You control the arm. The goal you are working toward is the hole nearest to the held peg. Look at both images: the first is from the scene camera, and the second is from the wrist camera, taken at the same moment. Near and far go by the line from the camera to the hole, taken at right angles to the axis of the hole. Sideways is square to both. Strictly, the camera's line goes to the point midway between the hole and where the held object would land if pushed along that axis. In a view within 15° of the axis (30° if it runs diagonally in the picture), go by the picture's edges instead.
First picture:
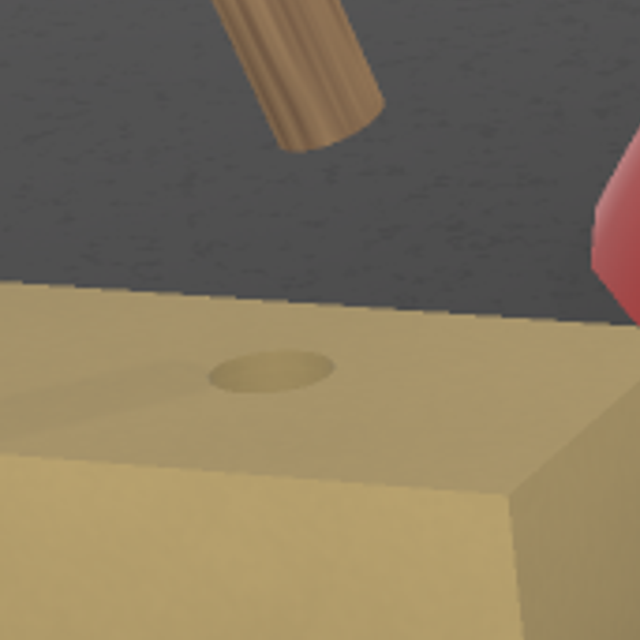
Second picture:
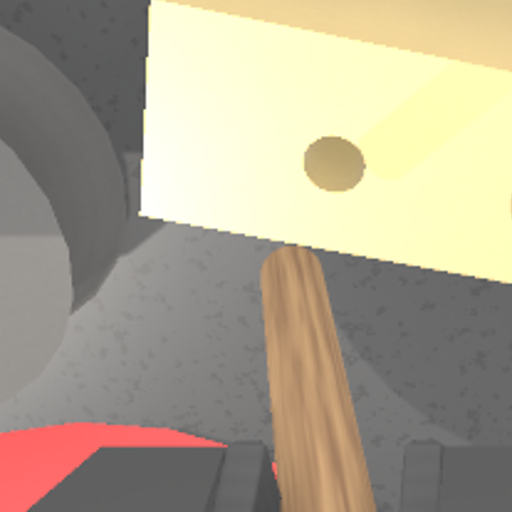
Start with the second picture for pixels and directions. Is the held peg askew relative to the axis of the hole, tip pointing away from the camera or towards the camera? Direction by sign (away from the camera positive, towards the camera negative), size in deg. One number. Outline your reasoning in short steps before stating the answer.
Tip at (291, 274)
30 mm back along its center line: (316, 437)
If it were straight, that would be at (208, 503)
The difference has a component of 79.5 px towards the camera
At about 11.07 px/mm, that's 79.5 / 11.07 = 7.2 mm
Its tail end leans asin(7.2 / 30) = 14° that way, so its tip points away from the camera
So: 14

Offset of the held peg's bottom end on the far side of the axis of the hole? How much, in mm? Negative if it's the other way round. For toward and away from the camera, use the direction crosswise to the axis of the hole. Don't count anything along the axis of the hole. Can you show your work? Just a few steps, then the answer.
The second picture: tip at (291, 274), hole at (334, 164)
The first picture: tip at (331, 122), hole at (271, 371)
Let g be the gap along the axis, d the offset away from the second picture's camera, and s the offset to the right in the second picture
s ≈ -0.3 mm
In the second picture it looks 11.0 mm out along the axis: 0.46 g + 0.89 d = 11.0
In the first picture it looks 11.9 mm out along the axis: 0.95 g + 0.25 d + 0.21 s = 11.9
Solving: g = 10.8 mm, d = 6.8 mm
So: 6.8
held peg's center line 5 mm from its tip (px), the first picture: (290, 33)
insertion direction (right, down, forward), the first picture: [0.04, 0.88, 0.47]
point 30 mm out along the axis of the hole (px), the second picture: (272, 338)
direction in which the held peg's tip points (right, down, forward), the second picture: [-0.25, -0.32, 0.91]
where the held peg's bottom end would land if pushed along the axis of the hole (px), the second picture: (311, 218)
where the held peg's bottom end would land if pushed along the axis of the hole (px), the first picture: (356, 330)

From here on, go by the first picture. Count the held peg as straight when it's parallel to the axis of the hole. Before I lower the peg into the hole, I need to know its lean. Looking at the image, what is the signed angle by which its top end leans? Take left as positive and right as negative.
17°
